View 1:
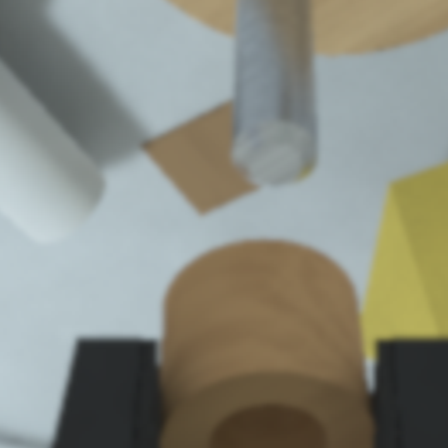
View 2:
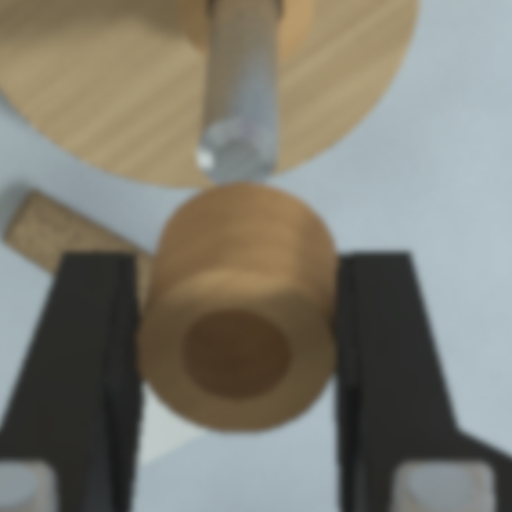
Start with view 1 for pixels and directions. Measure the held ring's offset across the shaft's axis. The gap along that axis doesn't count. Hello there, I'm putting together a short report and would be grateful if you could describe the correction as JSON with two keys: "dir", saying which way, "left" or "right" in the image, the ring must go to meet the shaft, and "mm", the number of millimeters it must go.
{"dir": "right", "mm": 1.5}
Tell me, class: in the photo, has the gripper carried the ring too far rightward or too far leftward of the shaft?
It has carried it too far leftward.
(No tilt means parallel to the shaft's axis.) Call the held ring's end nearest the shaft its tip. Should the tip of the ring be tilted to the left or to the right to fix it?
The tip should be tilted to the right.
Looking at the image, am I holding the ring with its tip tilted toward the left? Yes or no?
Yes
